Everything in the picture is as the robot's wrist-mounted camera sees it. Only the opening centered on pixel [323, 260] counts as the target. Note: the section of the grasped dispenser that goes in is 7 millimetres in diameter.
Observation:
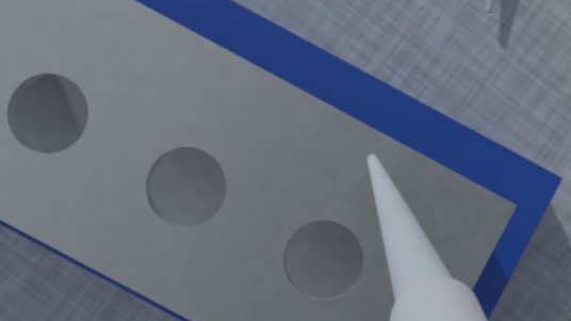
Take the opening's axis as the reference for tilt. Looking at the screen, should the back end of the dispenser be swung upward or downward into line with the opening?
upward

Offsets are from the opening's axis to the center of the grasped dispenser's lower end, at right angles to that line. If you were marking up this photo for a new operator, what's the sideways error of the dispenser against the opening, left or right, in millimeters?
Right, 7.0 mm

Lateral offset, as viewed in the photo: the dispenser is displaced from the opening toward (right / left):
Right

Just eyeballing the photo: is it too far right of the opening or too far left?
It's too far right.

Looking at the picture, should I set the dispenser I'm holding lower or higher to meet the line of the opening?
lower

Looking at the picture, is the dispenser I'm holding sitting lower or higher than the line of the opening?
higher

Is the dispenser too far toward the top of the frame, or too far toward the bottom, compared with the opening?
Too far toward the top

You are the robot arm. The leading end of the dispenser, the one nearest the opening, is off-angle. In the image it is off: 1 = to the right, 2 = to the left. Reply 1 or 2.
2
